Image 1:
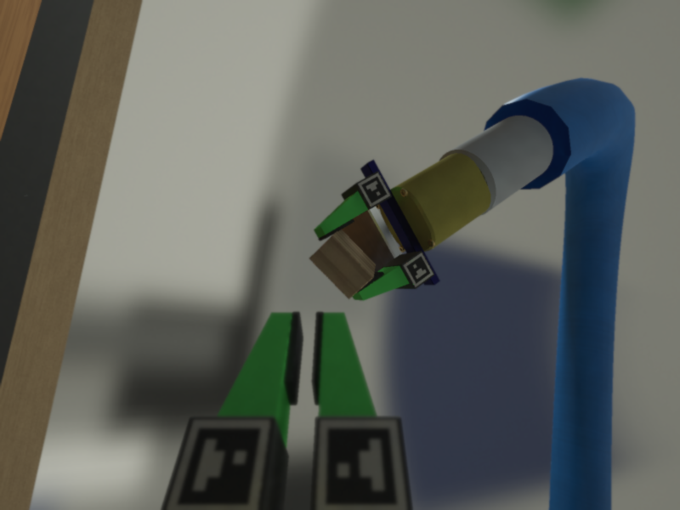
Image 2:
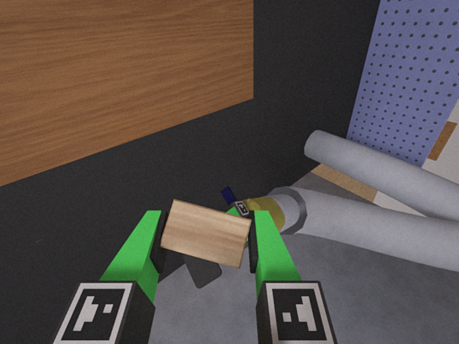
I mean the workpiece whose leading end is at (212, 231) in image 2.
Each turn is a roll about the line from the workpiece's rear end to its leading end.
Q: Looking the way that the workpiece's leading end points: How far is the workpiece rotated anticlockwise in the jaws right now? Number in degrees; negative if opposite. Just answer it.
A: -15
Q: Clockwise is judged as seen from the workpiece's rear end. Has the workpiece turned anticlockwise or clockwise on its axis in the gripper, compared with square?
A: Clockwise
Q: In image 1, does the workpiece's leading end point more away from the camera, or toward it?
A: Toward
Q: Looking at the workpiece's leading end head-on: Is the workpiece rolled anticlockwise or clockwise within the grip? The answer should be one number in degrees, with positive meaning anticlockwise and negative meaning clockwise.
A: 15
